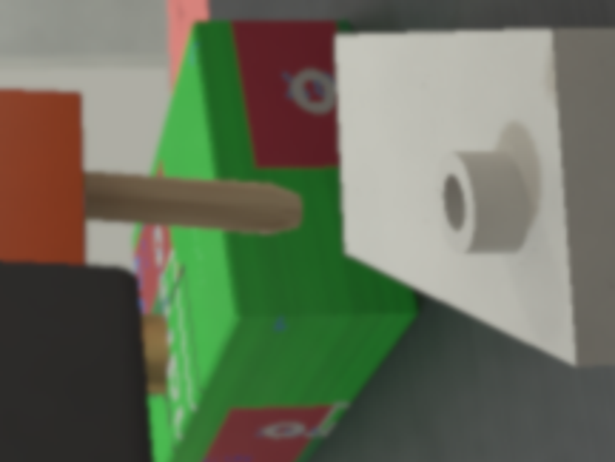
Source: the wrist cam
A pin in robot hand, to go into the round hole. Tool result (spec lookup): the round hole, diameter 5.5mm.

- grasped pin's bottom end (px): [296, 210]
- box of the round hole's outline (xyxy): [443, 173, 465, 231]
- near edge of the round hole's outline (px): [464, 202]

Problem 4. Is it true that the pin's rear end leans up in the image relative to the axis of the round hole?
yes

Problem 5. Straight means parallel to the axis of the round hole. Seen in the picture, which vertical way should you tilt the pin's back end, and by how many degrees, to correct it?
Down, 5°
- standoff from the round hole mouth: 15.0 mm

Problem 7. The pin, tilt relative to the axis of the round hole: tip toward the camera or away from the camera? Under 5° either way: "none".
none

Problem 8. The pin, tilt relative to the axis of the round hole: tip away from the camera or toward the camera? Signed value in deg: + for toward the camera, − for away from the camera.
-2

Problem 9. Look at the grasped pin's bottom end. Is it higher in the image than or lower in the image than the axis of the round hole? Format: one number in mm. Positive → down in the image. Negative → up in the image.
0.5
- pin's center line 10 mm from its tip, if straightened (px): [195, 212]
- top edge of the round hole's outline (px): [451, 173]

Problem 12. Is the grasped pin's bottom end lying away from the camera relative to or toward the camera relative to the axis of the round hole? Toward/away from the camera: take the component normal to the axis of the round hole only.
away
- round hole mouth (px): [454, 202]
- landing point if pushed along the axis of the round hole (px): [448, 208]
